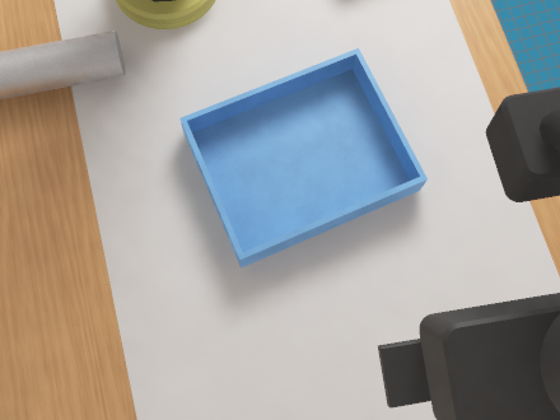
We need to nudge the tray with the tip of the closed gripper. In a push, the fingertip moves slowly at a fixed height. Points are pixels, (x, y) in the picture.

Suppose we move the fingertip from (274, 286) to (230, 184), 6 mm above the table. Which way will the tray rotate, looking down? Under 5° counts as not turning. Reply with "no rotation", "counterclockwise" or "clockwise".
clockwise
